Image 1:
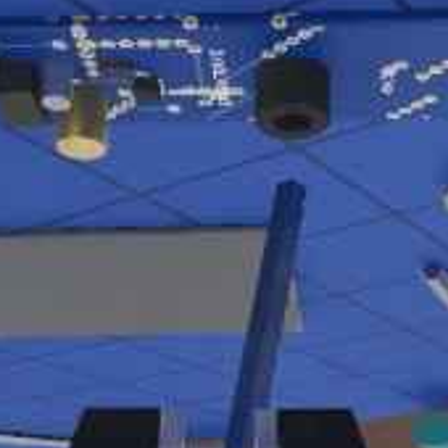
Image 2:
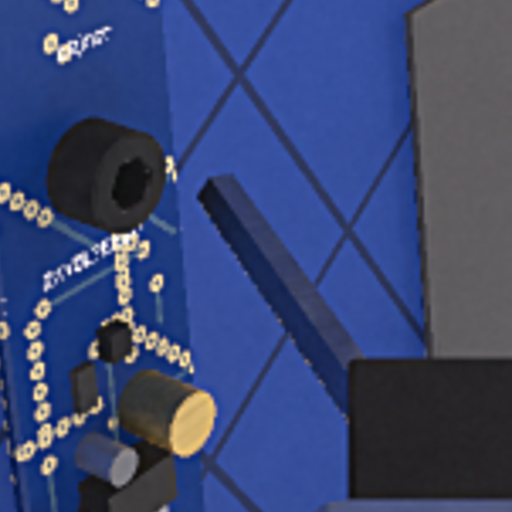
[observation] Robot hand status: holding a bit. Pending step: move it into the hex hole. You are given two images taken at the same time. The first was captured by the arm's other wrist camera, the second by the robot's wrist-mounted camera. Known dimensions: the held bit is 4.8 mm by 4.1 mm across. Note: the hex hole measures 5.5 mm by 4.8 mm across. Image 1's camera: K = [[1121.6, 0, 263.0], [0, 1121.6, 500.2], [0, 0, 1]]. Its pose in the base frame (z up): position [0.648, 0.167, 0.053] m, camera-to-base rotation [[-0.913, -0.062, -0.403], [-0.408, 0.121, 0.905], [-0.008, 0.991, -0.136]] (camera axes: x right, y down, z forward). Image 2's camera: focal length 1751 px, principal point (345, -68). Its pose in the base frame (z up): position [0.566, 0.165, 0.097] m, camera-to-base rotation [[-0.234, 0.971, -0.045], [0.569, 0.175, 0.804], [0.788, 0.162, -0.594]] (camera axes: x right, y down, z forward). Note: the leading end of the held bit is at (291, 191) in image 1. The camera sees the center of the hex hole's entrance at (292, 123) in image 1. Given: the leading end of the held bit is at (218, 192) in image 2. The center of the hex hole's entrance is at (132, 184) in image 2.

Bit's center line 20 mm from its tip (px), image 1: (272, 293)
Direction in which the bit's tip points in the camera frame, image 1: [0.14, -0.81, 0.58]
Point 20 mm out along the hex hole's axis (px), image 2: (289, 238)
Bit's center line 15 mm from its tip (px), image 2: (276, 275)
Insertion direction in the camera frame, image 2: [-0.79, -0.16, 0.59]
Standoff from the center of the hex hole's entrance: 8 mm
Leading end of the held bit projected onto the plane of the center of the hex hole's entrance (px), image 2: (157, 172)
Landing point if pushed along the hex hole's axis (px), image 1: (291, 135)

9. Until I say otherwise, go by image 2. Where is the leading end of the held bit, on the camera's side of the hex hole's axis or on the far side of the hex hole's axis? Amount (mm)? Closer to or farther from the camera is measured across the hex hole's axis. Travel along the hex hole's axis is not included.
3 mm to the far side

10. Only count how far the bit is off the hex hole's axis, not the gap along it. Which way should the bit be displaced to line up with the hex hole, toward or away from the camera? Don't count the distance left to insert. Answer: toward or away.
toward

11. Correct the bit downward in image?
Yes

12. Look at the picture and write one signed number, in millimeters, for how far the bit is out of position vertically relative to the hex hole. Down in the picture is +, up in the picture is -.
-2 mm

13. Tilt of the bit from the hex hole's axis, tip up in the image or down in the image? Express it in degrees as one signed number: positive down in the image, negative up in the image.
-21

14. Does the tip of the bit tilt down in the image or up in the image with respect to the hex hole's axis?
Up

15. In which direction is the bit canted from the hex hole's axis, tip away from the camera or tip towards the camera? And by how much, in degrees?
20° away

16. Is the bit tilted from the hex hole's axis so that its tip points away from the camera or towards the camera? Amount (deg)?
20° away

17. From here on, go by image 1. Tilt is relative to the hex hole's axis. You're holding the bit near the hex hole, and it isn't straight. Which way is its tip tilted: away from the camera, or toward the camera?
away

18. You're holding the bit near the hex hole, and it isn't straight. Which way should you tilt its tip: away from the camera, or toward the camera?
toward

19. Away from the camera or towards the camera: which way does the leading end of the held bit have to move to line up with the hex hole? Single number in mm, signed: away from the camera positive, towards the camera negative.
-4

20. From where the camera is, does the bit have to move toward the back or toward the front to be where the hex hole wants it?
front
